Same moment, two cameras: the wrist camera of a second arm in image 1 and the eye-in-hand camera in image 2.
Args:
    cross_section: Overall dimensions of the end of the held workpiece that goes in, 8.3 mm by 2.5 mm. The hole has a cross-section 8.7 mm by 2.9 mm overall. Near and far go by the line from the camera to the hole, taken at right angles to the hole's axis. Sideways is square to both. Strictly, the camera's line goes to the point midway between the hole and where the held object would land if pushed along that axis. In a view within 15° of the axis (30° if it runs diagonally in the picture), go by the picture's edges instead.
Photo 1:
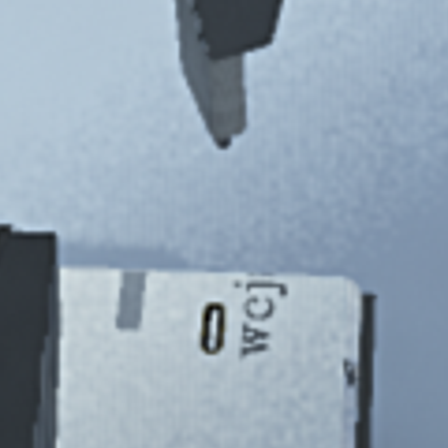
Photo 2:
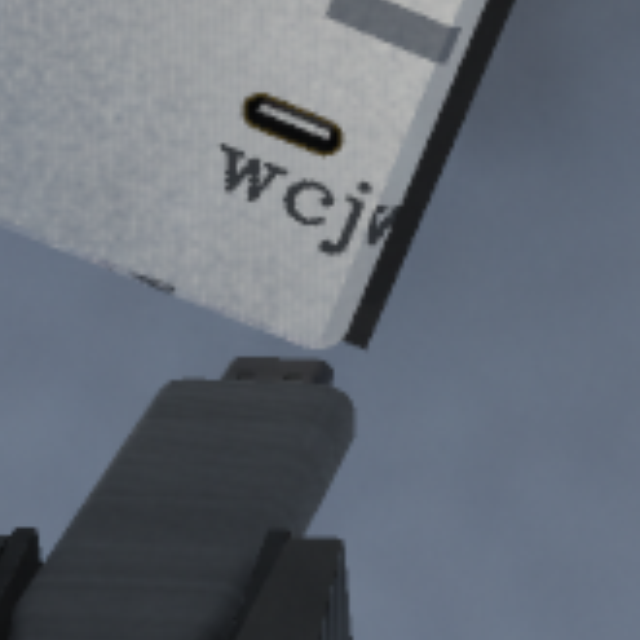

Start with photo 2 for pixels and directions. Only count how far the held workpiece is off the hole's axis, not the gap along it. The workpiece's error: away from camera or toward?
Away from the camera.

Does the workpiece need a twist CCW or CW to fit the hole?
It needs a 24° twist CW.

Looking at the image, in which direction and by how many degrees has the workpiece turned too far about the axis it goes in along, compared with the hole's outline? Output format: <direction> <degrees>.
counterclockwise 24

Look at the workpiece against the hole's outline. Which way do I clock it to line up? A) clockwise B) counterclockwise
A

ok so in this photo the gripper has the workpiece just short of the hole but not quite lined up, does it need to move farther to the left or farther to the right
farther to the left

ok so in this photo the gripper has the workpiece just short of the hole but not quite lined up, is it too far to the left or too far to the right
too far to the right

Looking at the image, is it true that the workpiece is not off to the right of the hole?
No

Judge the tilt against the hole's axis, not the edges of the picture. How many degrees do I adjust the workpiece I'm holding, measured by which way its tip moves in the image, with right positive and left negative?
-3°

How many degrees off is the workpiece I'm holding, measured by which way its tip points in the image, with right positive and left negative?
3°

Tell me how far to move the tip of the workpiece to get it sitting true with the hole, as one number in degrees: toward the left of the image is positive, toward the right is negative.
3°
